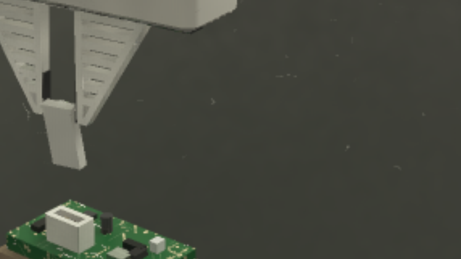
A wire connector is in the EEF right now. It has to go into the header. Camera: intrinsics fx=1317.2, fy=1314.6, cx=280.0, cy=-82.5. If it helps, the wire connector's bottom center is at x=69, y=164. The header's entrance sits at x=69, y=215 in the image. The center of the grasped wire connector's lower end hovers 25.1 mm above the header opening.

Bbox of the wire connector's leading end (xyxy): [53, 159, 86, 170]
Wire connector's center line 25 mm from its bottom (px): x=60, y=113
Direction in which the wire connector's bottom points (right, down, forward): [0.11, 0.93, 0.34]
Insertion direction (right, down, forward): [0.00, 0.96, 0.26]
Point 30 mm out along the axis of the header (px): x=66, y=153
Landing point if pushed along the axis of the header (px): x=72, y=217
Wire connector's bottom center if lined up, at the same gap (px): x=67, y=163

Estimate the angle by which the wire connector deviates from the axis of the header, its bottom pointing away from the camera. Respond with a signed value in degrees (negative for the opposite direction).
4

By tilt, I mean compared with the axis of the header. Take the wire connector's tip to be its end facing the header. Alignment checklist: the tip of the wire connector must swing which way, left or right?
left

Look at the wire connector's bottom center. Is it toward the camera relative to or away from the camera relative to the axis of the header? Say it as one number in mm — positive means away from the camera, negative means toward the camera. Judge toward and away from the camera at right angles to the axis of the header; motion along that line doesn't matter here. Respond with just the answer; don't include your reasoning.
-1.2

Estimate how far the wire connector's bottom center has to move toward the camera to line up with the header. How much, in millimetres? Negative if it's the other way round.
-1.2
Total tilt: 8°
